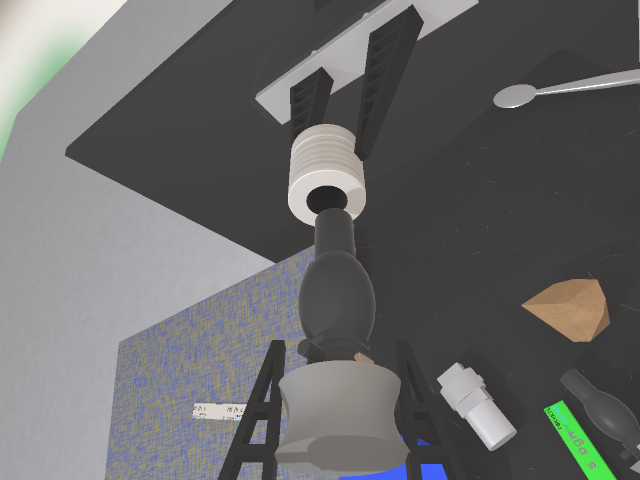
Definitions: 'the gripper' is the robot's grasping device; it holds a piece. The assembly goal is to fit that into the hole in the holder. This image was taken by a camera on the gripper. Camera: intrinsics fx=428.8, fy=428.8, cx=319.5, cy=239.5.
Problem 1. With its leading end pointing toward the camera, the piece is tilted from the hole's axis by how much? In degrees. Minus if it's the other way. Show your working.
Leading end at [333, 221]
50 mm back along its center line: [338, 345]
If it were straight, that would be at [337, 345]
The difference has a component of 0.1 px toward the camera
At about 1.71 px/mm, that's 0.1 / 1.71 = 0.1 mm
Its tail end leans asin(0.1 / 50) = 0° that way
=> 0
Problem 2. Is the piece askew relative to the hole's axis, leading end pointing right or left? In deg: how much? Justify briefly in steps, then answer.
Leading end at [333, 221]
50 mm back along its center line: [338, 345]
If it were straight, that would be at [337, 345]
The difference has a component of 0.3 px right
At about 3.5 px/mm, that's 0.3 / 3.5 = 0.1 mm
Its tail end leans asin(0.1 / 50) = 0° that way
=> 0°
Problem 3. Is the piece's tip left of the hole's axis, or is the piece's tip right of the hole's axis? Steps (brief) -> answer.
Leading end at [333, 221], hole at [327, 201]
Gap along the axis ≈ 9.6 mm
Pushed straight in, it lands at [333, 203]
Its miss has a component of 6.2 px right
Scale that way ≈ 2.64 px/mm
Offset = 6.2 / 2.64 = 2.3 mm
=> right
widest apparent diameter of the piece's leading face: 36 px
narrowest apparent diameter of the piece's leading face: 25 px
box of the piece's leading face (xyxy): [315, 208, 351, 233]
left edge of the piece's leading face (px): [315, 221]
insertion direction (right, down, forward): [0.00, -0.74, 0.67]
